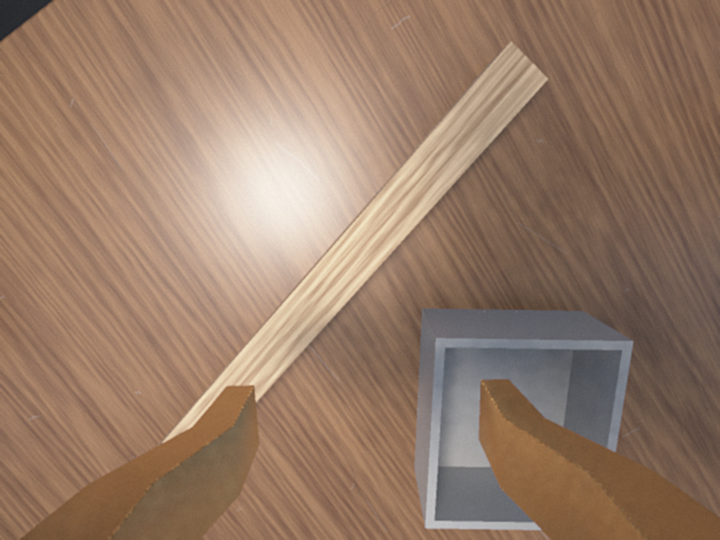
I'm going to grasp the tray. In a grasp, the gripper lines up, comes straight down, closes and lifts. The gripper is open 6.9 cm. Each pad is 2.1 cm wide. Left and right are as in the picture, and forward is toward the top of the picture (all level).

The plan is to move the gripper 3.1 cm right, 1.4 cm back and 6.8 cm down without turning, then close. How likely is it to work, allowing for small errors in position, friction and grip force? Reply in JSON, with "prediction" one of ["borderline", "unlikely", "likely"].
{"prediction": "likely"}

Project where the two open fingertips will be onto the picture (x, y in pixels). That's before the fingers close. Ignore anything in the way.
[357, 364] and [504, 361]

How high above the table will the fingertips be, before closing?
2.2 cm
